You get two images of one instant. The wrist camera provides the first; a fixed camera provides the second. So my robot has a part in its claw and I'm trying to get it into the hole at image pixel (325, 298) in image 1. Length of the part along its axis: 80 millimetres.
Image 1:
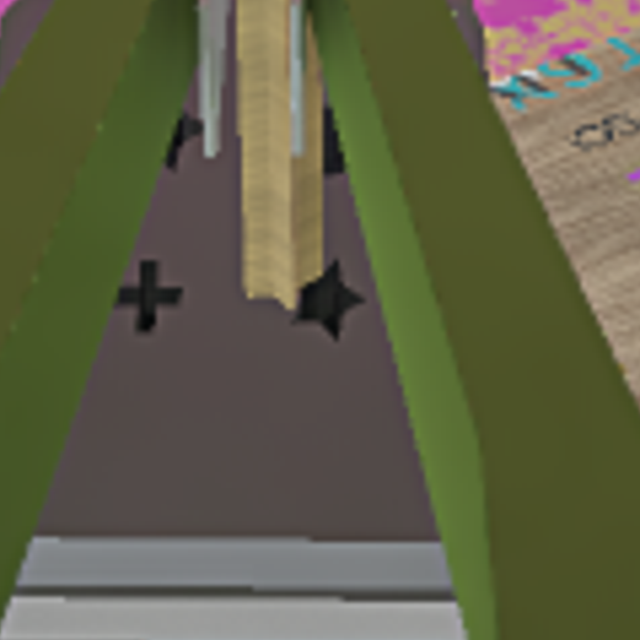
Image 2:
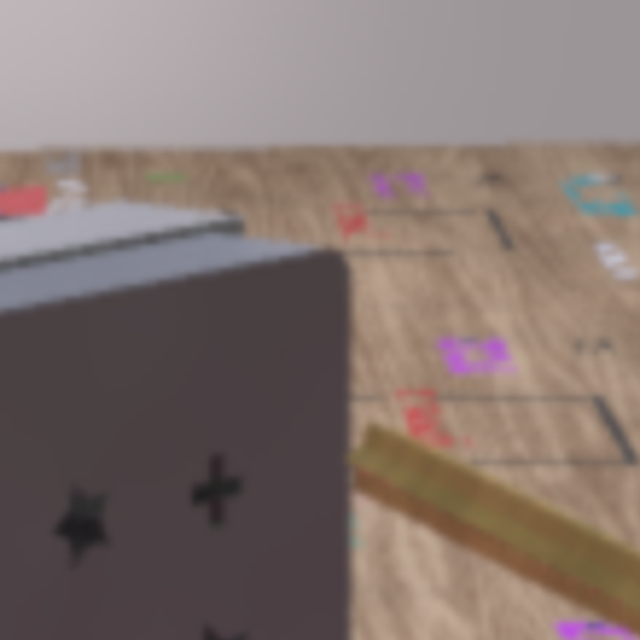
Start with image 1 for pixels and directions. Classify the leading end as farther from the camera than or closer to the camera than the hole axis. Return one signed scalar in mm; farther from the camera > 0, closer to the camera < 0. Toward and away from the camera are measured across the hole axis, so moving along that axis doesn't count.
-13.2
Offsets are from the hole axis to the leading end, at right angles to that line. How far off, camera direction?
13.2 mm too close to the camera.
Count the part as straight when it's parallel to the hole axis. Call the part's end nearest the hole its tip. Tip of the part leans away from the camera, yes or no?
No
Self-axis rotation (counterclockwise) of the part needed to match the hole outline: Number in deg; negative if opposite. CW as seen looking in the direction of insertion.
0.0
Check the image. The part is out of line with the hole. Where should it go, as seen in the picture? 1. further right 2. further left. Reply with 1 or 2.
1
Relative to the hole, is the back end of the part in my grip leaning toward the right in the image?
No
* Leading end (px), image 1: (280, 277)
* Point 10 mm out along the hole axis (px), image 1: (327, 267)
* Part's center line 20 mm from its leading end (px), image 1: (278, 146)
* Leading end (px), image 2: (367, 452)
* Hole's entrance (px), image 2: (83, 523)
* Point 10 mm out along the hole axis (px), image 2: (145, 535)
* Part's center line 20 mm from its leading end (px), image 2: (504, 522)
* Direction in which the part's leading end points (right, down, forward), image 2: [-0.72, -0.38, 0.58]
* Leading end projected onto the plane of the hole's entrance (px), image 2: (117, 409)
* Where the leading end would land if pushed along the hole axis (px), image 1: (276, 405)
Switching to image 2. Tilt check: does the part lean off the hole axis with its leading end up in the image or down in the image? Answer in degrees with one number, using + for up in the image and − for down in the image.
14.6
